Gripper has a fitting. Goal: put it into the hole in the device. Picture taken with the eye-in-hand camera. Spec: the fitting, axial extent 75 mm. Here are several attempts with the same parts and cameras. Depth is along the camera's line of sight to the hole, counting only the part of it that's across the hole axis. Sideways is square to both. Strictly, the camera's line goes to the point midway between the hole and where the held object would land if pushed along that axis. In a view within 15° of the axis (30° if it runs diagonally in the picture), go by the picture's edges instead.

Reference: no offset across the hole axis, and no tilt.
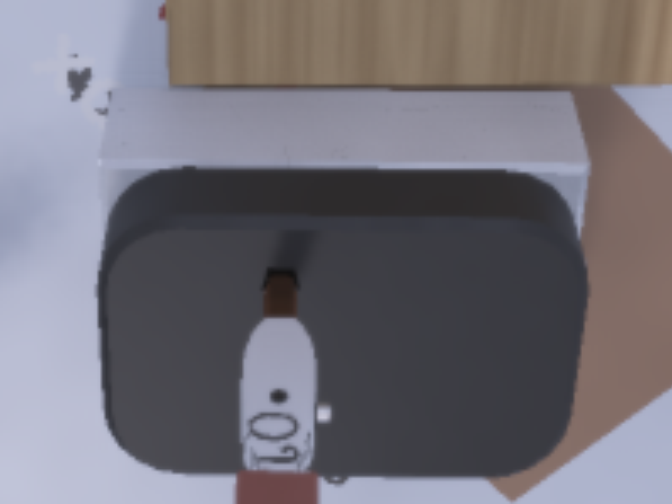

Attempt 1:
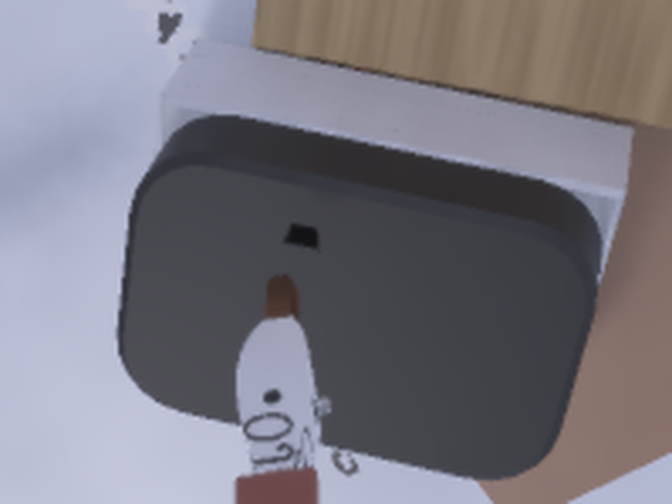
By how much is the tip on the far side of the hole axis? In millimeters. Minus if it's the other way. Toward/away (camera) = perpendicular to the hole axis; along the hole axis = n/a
+1.4
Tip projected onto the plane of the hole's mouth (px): (296, 244)
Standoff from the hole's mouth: 11.0 mm

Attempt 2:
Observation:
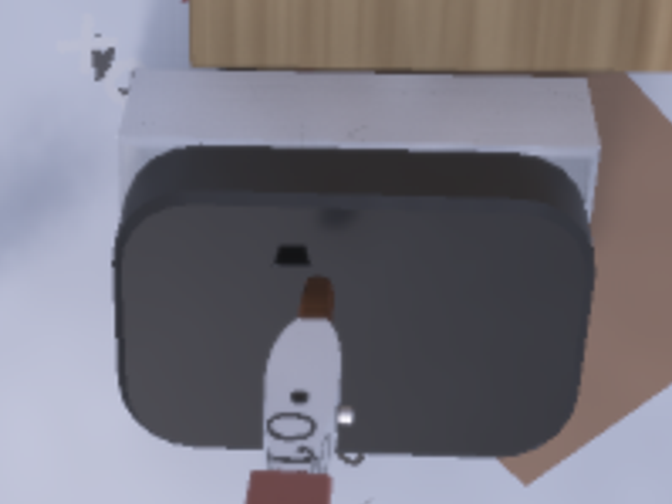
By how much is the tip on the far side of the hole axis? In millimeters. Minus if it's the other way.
-0.1
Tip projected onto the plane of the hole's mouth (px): (320, 257)
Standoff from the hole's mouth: 6.4 mm

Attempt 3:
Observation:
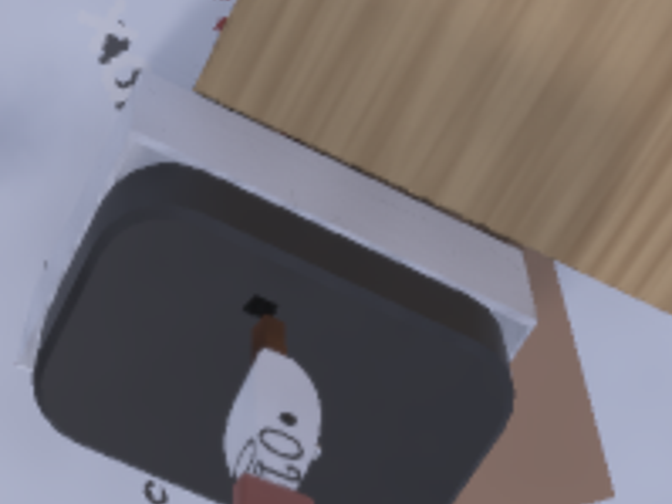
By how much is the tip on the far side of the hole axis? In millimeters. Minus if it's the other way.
-2.7
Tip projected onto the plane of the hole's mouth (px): (271, 291)
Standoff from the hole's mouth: 8.5 mm

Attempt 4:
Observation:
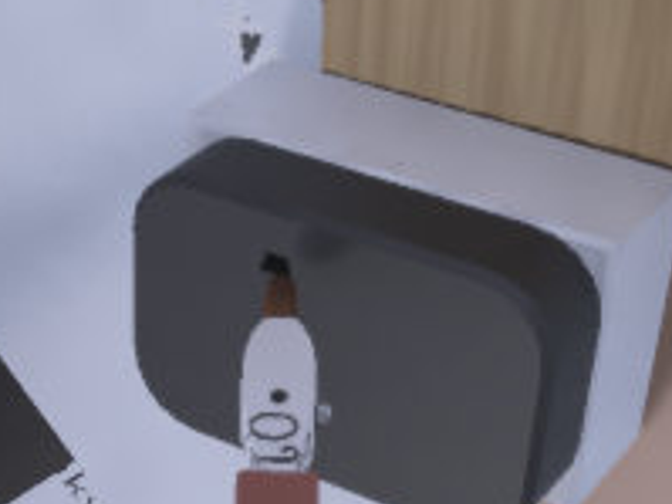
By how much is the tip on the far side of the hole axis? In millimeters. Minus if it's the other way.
-2.3
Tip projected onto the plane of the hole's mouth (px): (295, 269)
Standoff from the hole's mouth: 3.5 mm

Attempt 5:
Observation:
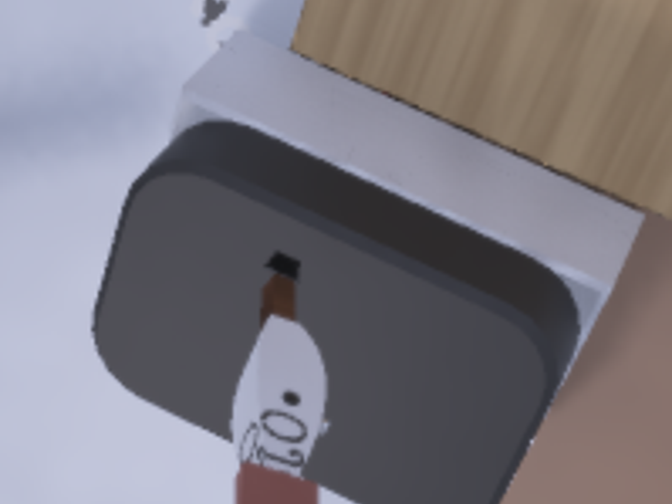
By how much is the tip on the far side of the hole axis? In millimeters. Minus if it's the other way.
-3.4
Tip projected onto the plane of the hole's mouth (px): (301, 252)
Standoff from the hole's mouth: 8.2 mm

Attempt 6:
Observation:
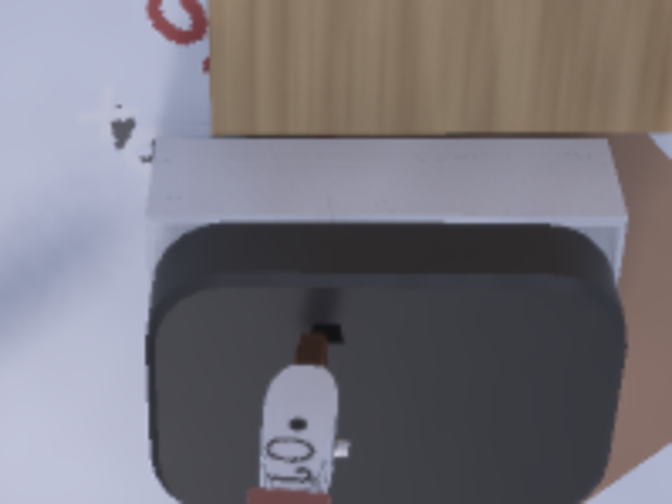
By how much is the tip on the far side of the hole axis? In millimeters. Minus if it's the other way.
-0.3
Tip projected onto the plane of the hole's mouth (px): (313, 332)
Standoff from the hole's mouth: 1.1 mm

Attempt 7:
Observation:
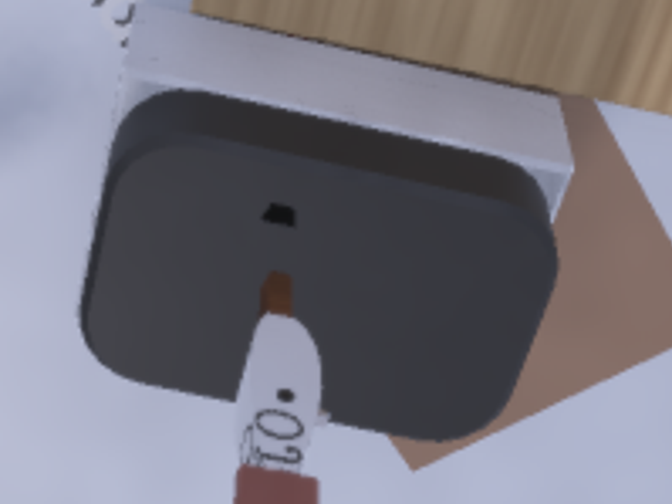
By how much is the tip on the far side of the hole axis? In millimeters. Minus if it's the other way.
+0.1
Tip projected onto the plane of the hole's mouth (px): (280, 216)
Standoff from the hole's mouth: 16.2 mm
